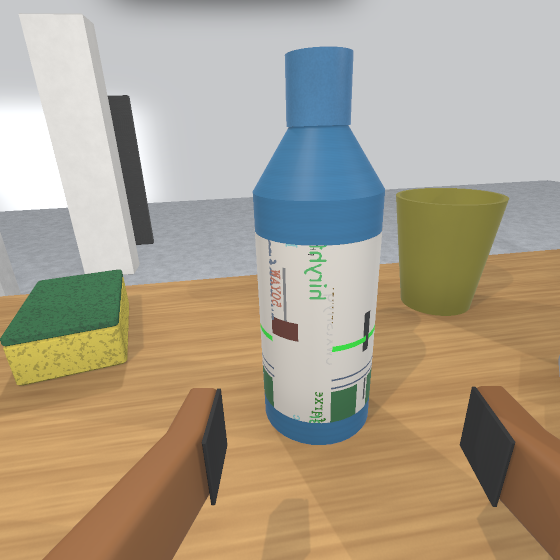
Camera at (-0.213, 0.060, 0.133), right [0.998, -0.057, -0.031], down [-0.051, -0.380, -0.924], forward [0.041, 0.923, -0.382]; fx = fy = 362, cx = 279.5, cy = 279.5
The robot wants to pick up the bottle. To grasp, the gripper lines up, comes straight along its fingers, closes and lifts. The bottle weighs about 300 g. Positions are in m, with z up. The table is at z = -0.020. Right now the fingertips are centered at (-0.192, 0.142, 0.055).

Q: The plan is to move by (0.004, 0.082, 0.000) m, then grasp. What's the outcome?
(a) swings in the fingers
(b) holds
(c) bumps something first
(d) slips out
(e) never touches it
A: b

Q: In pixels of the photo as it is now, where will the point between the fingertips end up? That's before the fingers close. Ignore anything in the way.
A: (315, 298)
